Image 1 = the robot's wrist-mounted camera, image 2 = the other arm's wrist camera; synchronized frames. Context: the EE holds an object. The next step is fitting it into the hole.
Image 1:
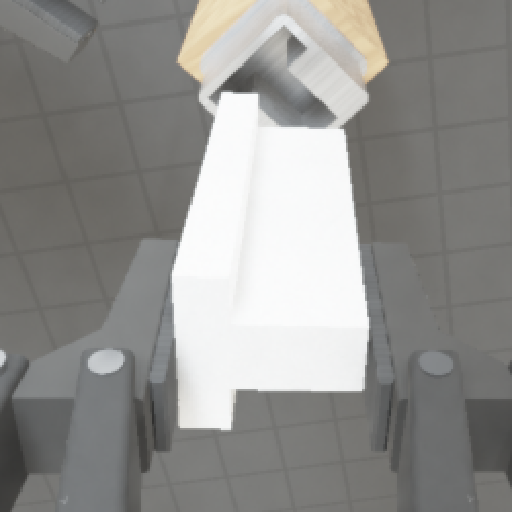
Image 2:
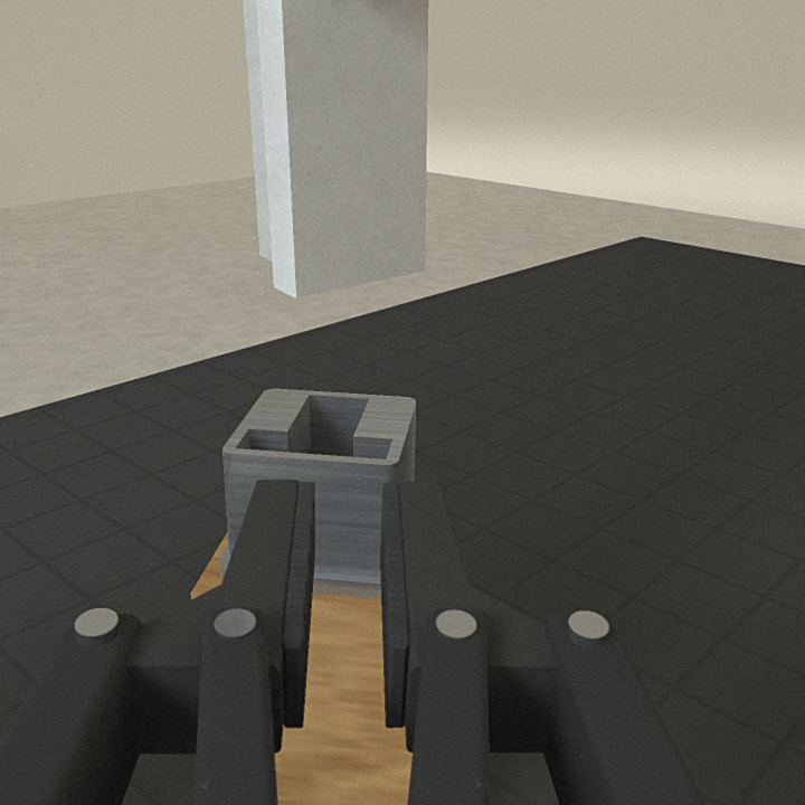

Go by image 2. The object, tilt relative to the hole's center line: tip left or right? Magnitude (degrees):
right, 1°
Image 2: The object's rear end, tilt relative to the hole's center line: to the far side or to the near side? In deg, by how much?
near side, 2°
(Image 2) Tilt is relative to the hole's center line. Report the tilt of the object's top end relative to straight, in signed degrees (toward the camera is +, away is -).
+2°
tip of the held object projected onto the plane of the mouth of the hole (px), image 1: (283, 97)
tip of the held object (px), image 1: (283, 151)
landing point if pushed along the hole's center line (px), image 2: (325, 423)
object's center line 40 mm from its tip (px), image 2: (314, 39)
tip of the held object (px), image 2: (322, 266)
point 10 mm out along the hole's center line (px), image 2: (324, 377)
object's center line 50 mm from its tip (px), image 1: (276, 269)
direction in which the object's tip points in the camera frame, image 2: [0.00, 0.91, 0.42]
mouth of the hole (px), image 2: (325, 423)
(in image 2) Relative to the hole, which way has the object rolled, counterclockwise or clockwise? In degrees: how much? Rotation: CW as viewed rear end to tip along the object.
counterclockwise, 44°
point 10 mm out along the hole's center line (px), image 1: (283, 113)
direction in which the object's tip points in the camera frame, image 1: [-0.02, -0.44, 0.90]
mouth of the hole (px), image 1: (283, 98)
